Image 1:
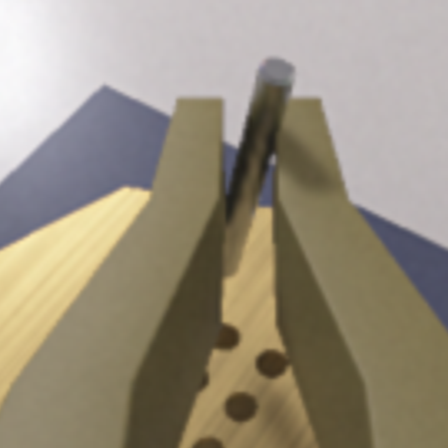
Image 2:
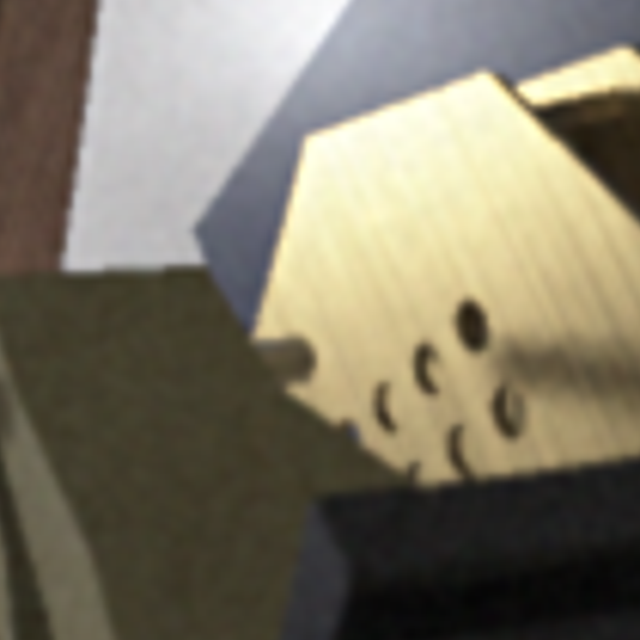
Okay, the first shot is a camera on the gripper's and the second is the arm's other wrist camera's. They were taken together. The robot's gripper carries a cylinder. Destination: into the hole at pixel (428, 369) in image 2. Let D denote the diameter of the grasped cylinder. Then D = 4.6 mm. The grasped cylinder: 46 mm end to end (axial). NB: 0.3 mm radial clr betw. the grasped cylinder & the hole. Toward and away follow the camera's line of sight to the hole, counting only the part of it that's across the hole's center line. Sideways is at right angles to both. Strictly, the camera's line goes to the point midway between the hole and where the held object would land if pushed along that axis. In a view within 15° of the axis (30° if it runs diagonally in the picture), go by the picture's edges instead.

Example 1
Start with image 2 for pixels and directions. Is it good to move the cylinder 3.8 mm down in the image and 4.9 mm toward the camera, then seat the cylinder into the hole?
No. Swing the cylinder's back end 4.9 degrees down in the image and 8.4 degrees away from the camera, pivoting on its tip. Then make that move, and guide it straight in.
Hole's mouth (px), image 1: [224, 337]
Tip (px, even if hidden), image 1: [223, 267]
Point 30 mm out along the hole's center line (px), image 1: [221, 221]
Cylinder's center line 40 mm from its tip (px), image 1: [269, 99]
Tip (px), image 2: [305, 359]
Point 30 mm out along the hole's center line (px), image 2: [151, 438]
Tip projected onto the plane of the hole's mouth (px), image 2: [392, 337]
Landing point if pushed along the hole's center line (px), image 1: [224, 304]

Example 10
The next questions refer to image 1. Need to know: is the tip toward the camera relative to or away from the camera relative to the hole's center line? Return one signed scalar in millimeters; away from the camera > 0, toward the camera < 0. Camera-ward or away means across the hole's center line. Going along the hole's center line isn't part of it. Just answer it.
6.2
